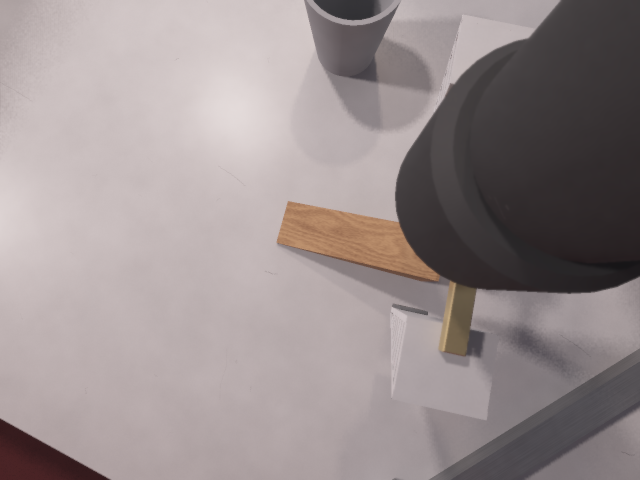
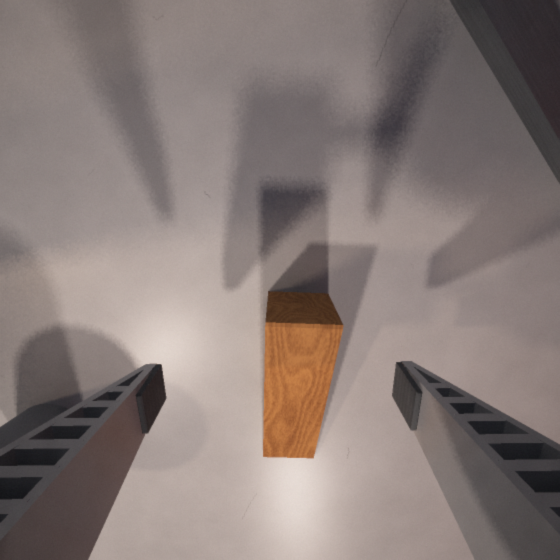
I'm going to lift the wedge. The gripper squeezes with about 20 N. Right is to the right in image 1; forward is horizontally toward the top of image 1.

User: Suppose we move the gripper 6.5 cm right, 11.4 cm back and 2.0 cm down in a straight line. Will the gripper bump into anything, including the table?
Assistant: No.
